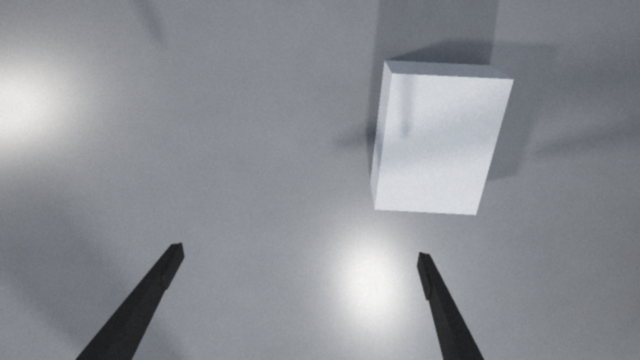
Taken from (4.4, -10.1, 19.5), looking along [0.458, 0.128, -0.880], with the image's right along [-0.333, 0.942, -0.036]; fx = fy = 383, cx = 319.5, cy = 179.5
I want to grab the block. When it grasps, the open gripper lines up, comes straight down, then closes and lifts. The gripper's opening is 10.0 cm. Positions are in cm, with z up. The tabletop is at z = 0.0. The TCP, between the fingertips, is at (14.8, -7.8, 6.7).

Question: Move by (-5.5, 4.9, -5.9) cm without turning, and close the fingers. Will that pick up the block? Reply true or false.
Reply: true

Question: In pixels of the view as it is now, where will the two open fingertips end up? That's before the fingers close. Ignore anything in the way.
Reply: (335, 125) and (531, 131)

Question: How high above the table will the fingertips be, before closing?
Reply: 0.7 cm
